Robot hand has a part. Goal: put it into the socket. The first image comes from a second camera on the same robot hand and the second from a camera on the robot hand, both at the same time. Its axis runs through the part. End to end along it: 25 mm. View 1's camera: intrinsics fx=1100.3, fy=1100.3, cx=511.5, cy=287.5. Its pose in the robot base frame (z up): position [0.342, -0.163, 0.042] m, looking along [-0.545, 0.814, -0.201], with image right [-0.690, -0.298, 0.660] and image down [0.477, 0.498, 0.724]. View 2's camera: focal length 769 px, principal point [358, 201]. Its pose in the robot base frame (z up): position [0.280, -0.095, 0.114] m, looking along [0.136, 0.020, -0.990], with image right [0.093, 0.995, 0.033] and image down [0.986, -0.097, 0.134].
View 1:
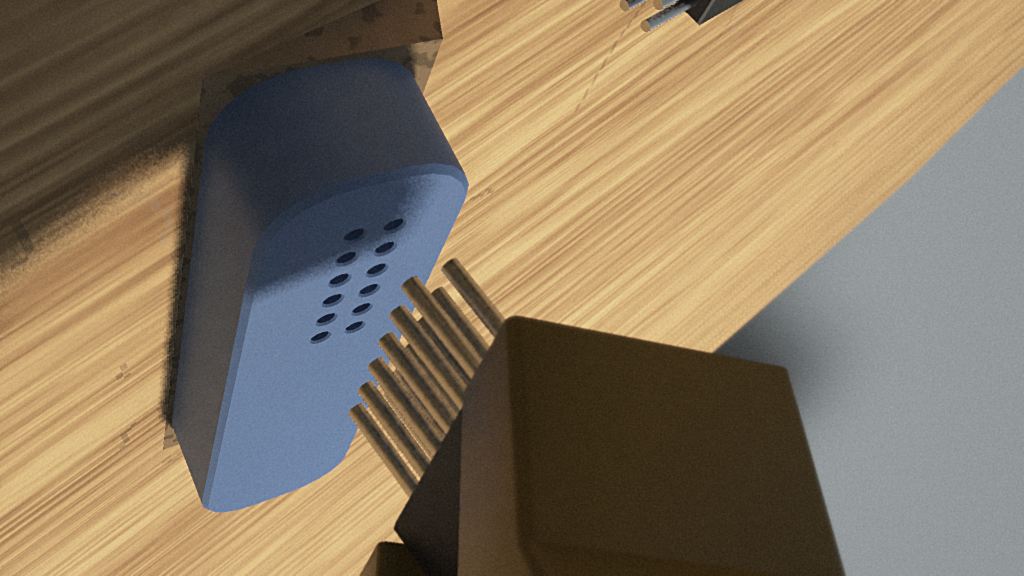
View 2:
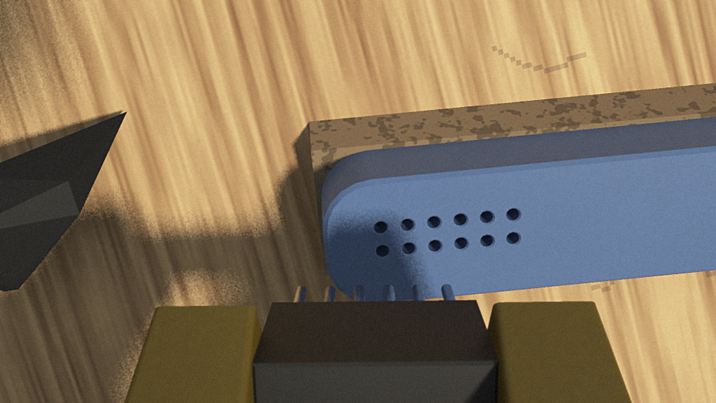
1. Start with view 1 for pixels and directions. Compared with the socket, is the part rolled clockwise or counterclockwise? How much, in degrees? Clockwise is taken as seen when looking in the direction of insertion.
clockwise, 4°

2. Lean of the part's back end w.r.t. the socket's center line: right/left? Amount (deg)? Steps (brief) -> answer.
Leading end at [399, 341]
10 mm back along its center line: [478, 446]
If it were straight, that would be at [455, 460]
The difference has a component of 26.7 px right
At about 14.07 px/mm, that's 26.7 / 14.07 = 1.9 mm
Its back end leans asin(1.9 / 10) = 11° that way, so its leading end points left
Answer: right, 11°

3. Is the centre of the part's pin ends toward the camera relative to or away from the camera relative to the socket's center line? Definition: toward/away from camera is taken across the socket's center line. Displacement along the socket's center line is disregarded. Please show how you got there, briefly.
View 1: leading end at [399, 341], socket at [354, 285]
View 2: leading end at [374, 303], socket at [447, 233]
Let g be the gap along the axis, d the offset away from view 1's camera, and s the offset to the right in view 1
s ≈ 1.3 mm
In view 1 it looks 5.1 mm out along the axis: 0.91 g + 0.41 d = 5.1
In view 2 it looks -11.2 mm across the axis (right is positive): 0.99 d - 0.11 s = -11.2
Solving: g = 10.6 mm, d = -11.2 mm
Answer: toward

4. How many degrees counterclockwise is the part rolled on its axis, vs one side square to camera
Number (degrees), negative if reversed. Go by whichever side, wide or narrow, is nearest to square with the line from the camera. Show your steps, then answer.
Across its leading end, its midline runs from [372, 354] to [424, 328]
Square to the camera, that would run from [372, 361] to [425, 321]
So it's rolled about 31° clockwise
Answer: -31
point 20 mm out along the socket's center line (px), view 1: [451, 491]
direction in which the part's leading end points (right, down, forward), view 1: [-0.60, -0.74, 0.30]
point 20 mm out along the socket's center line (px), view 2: [477, 315]
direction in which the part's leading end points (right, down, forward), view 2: [0.01, -0.24, 0.97]
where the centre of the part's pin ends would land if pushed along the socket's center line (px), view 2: [367, 262]
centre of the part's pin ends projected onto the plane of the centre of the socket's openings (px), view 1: [344, 226]

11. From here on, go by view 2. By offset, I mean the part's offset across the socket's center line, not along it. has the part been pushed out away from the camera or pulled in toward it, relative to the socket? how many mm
pushed out away from the camera, 1.2 mm

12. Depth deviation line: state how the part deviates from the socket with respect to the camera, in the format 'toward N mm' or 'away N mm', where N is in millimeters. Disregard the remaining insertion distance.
away 1.2 mm
